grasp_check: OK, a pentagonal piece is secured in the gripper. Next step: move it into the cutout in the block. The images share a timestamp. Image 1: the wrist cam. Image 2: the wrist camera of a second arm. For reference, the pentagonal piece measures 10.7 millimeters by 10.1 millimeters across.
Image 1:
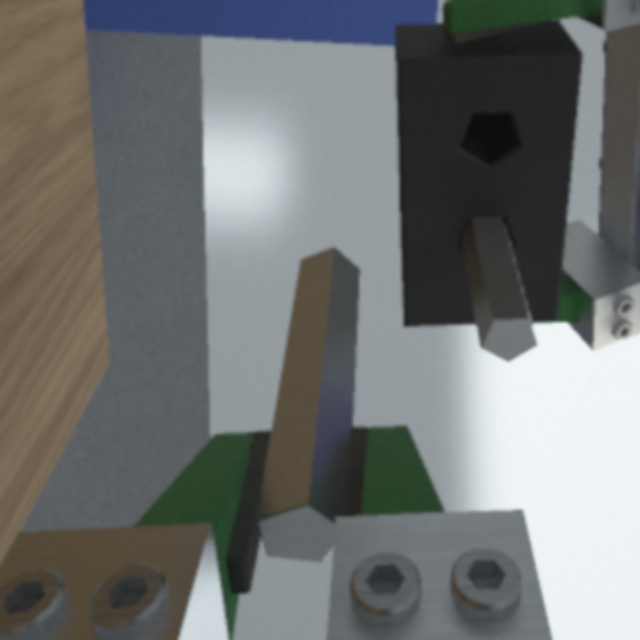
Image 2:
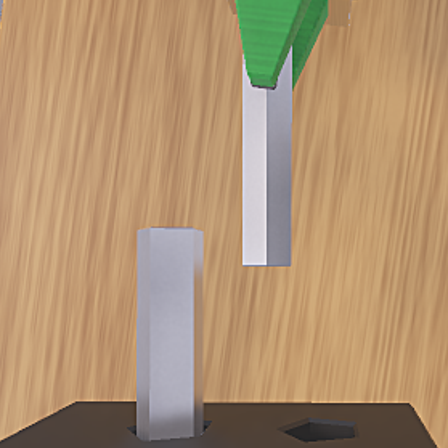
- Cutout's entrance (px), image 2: [320, 429]
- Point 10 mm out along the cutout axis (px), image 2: [320, 366]
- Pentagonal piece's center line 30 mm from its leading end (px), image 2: [267, 130]
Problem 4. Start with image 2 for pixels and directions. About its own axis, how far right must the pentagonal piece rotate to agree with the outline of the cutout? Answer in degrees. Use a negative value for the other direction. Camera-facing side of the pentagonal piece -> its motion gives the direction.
-22
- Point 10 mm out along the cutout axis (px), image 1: [497, 161]
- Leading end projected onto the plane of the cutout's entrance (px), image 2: [267, 387]
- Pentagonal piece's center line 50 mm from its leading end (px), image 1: [301, 529]
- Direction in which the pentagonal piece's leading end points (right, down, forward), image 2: [0.00, 1.00, -0.03]
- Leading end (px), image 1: [328, 271]
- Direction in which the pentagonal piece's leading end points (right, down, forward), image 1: [-0.04, -0.45, 0.89]
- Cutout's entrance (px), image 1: [490, 138]
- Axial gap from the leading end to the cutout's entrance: 26 mm
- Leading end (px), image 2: [267, 266]
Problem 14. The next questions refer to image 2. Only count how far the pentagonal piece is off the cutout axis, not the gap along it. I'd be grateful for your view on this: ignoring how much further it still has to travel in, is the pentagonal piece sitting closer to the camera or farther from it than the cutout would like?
farther
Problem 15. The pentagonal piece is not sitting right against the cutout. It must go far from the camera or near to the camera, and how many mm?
Near to the camera, by 33 mm.
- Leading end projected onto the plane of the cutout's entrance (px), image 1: [336, 195]
